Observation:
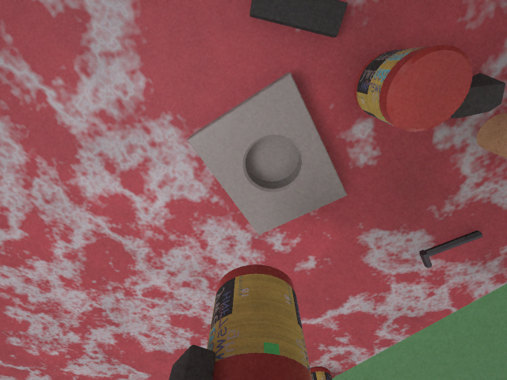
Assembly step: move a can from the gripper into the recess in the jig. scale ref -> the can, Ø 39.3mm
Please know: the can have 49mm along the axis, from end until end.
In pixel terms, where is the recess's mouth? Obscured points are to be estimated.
(273, 165)
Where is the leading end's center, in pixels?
(255, 289)
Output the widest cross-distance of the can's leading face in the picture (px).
69 px
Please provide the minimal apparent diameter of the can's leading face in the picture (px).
46 px
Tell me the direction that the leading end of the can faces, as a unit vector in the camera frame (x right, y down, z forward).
[0.00, -0.47, 0.88]
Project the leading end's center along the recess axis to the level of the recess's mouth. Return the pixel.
(257, 207)
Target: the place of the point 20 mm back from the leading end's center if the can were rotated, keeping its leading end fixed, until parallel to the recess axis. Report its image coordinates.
(255, 329)
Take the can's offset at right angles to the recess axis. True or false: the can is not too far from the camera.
False
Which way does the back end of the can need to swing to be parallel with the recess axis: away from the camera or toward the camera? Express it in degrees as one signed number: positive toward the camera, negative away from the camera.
-1
